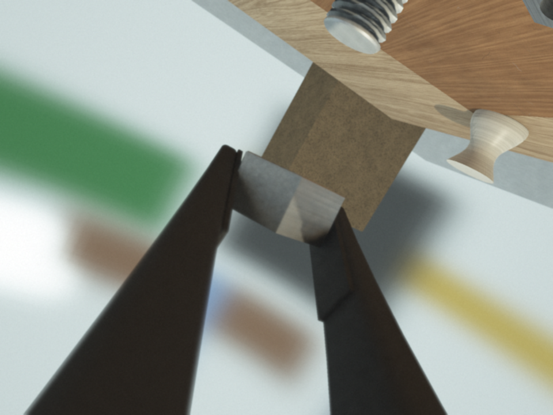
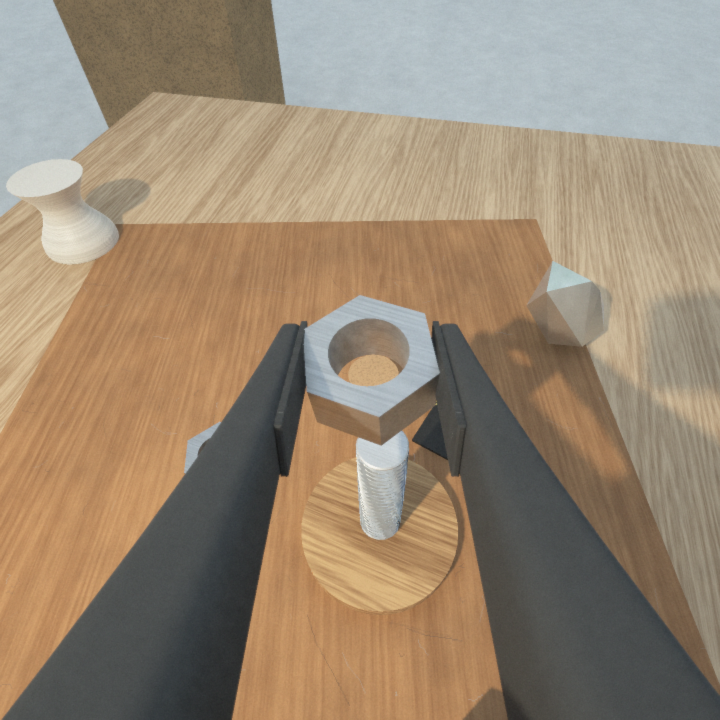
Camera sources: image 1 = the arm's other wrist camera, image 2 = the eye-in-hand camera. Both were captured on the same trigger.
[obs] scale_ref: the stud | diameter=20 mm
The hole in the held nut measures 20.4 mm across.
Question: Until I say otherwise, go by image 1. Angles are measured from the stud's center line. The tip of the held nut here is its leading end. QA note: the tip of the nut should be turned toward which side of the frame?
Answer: Right

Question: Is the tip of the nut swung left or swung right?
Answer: It's swung left.

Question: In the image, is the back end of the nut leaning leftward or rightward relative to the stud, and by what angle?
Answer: Rightward, 3.9°

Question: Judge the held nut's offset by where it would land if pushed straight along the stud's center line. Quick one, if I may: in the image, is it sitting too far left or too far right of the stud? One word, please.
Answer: right

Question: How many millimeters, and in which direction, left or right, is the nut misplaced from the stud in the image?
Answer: 5 mm, right

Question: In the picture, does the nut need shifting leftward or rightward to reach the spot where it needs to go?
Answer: It needs shifting leftward.

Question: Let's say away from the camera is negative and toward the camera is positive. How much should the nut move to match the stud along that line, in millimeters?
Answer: -4 mm

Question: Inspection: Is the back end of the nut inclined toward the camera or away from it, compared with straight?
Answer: The back end is inclined 4.8° toward the camera.

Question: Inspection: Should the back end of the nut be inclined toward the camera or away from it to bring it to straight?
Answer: The back end should be inclined 4.8° away from the camera.
